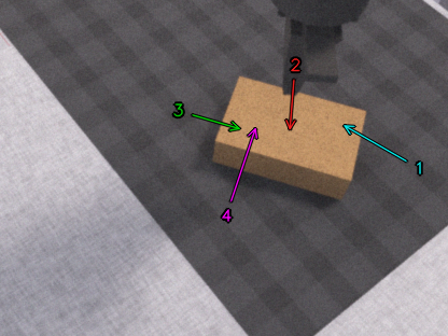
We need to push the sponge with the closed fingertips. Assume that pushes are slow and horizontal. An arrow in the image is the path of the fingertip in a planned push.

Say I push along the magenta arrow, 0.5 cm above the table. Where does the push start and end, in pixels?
From (231, 201) to (255, 128)

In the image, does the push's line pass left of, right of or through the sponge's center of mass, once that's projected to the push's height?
Left of it

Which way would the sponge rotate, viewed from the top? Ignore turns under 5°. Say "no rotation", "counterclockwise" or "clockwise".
clockwise
